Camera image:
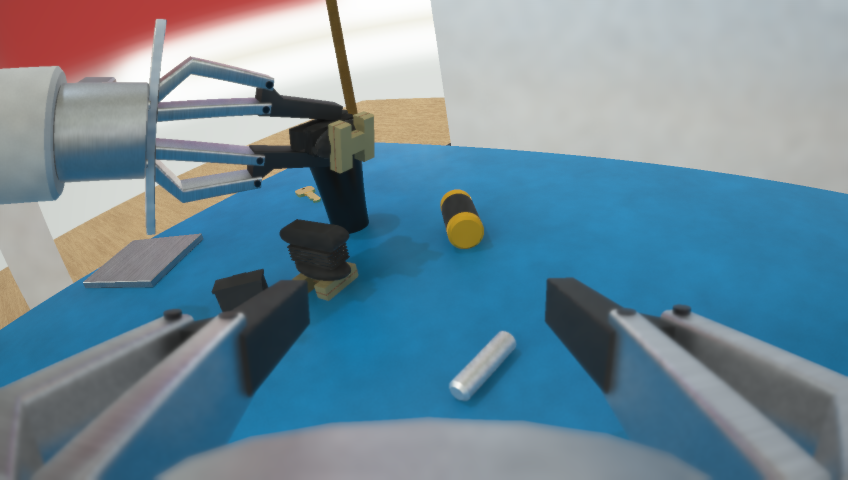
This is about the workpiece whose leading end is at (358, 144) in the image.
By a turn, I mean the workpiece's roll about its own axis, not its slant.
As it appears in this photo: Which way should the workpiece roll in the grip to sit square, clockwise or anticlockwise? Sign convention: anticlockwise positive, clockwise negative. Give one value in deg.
-16
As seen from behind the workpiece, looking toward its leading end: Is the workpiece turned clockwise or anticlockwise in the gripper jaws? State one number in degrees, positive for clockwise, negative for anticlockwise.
16
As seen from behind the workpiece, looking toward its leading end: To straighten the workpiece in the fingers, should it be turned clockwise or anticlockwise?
anticlockwise
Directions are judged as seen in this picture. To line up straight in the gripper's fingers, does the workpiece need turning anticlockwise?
no
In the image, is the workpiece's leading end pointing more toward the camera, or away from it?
toward
